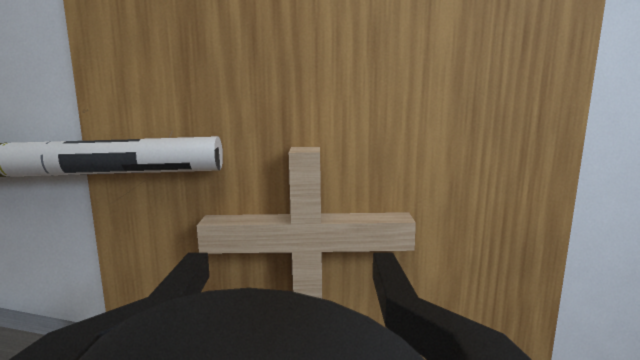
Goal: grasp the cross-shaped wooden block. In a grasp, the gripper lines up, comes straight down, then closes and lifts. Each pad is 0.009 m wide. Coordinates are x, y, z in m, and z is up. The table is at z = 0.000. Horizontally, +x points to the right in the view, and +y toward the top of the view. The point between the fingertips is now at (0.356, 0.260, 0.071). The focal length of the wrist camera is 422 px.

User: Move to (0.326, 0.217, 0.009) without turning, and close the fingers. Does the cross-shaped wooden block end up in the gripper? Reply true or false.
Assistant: false
